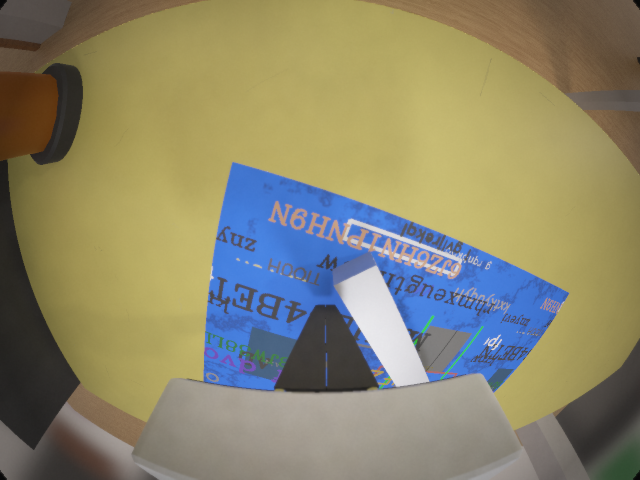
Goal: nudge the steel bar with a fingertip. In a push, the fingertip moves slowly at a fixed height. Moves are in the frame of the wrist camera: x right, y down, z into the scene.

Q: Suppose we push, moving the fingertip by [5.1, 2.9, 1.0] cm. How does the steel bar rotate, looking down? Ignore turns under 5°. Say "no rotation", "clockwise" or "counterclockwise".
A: clockwise
